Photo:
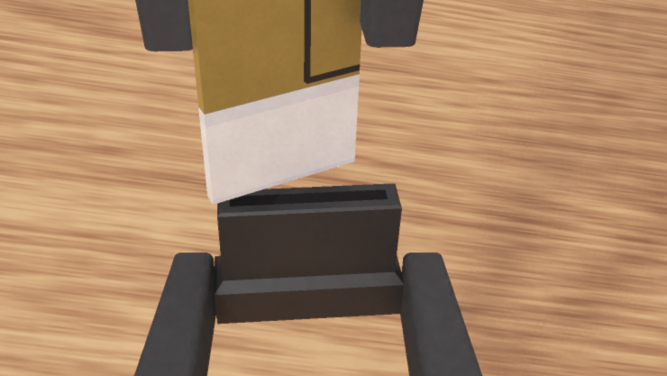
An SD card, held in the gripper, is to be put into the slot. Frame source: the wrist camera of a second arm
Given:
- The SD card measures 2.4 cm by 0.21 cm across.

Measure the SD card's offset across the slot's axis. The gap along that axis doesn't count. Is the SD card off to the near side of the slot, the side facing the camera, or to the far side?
far
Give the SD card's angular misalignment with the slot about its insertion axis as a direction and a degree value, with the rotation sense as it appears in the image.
anticlockwise 22 deg
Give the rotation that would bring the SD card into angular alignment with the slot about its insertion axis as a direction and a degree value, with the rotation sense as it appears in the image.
clockwise 22 deg
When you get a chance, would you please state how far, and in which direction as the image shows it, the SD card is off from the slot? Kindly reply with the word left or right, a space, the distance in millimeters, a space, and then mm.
left 3.9 mm
